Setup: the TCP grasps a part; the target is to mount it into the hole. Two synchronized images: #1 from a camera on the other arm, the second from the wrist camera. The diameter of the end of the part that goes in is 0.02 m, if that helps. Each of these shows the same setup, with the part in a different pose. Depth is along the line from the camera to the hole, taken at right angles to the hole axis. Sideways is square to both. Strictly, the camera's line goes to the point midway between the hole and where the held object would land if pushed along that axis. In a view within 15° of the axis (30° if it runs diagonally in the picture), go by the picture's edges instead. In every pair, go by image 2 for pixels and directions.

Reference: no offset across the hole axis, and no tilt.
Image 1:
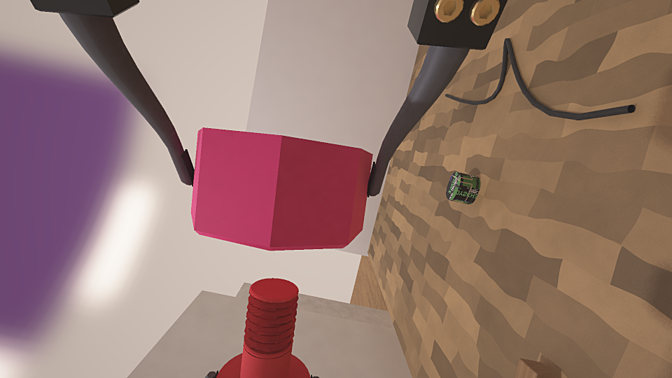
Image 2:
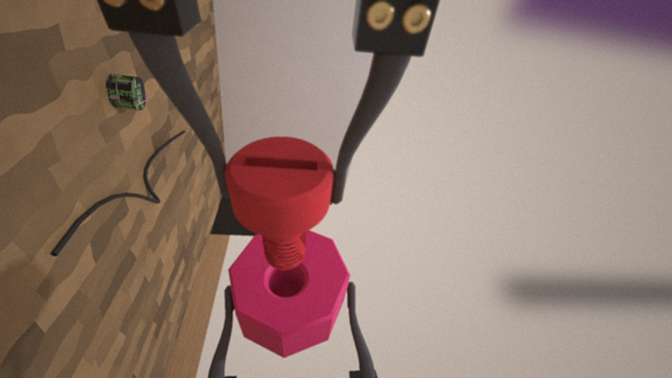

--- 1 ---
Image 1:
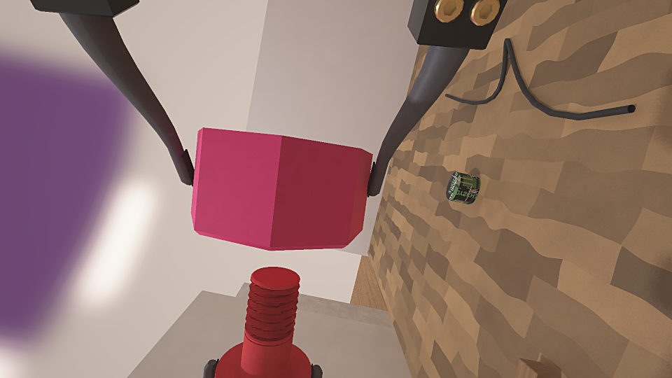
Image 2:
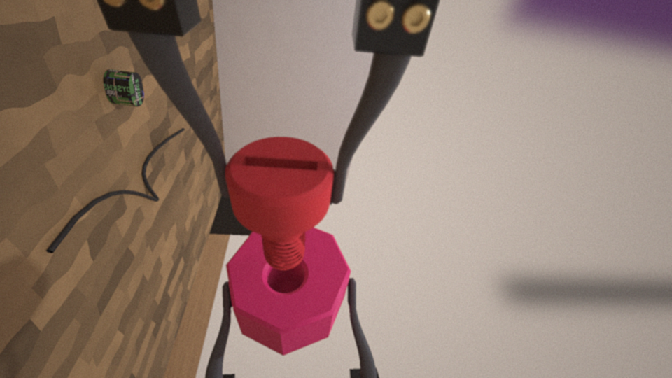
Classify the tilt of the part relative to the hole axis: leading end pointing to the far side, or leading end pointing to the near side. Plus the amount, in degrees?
0°

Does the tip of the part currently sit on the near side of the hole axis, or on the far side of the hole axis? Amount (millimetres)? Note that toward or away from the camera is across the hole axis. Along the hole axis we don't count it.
Far side, 0.1 mm

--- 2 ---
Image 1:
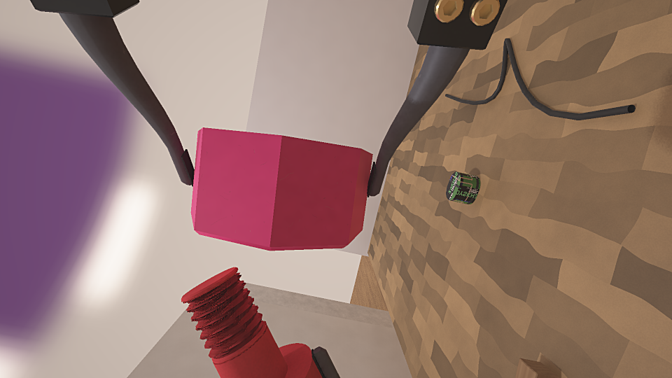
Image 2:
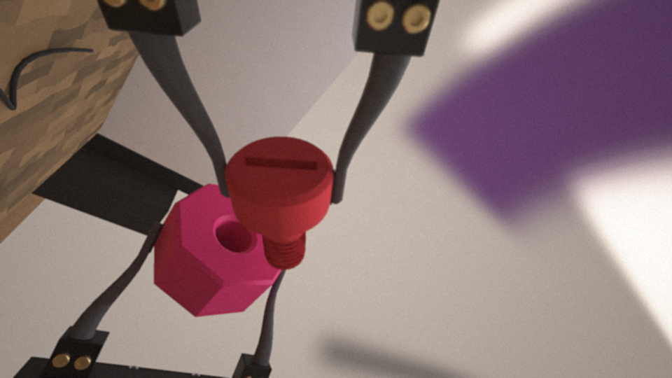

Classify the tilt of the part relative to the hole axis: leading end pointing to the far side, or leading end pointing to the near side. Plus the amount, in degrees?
Far side, 21°

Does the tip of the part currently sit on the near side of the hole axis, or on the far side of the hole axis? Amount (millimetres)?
Near side, 5.0 mm

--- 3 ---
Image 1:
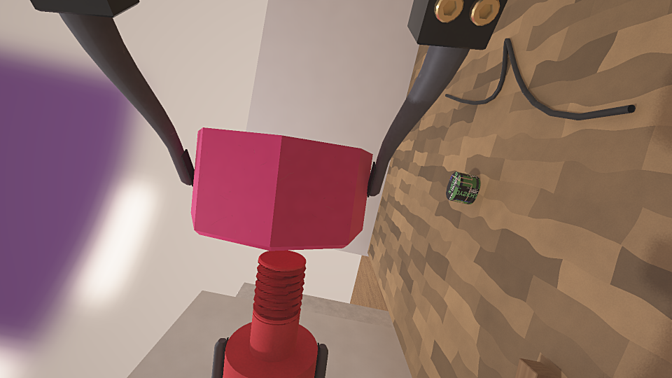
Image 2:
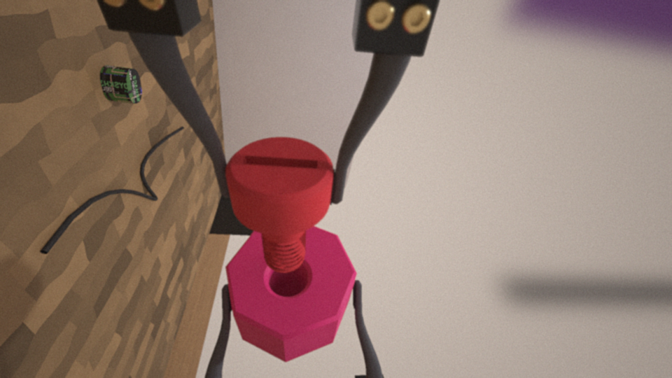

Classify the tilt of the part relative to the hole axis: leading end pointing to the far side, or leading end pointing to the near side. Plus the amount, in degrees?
Near side, 3°

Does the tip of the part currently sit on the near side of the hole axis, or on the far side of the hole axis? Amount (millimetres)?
Far side, 3.5 mm

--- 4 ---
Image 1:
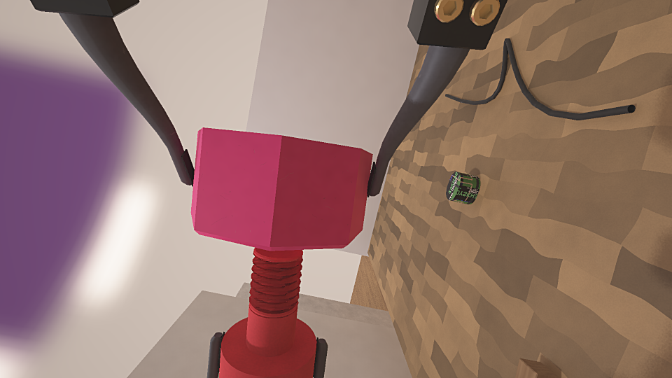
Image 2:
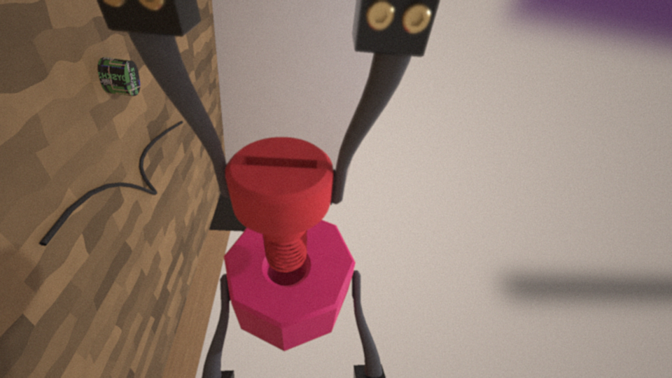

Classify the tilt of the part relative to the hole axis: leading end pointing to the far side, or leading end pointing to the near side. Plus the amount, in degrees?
Near side, 3°

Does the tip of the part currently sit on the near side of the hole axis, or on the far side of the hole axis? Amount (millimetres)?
Far side, 0.2 mm

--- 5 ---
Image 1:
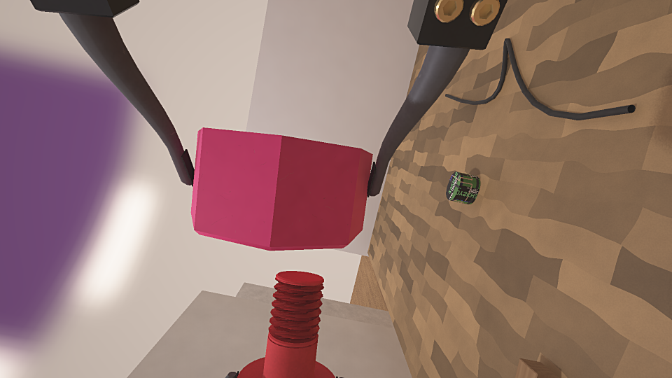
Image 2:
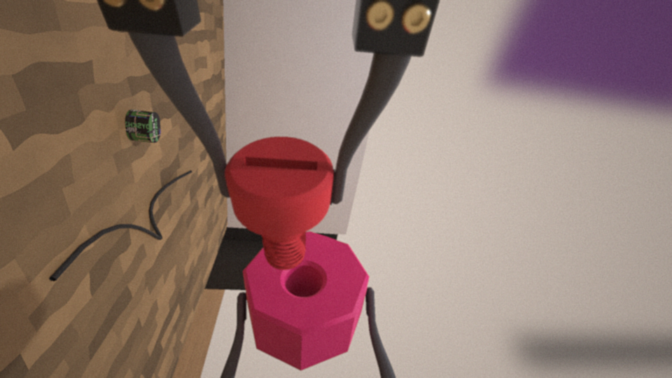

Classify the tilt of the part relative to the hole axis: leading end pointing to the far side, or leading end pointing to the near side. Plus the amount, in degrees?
Far side, 11°
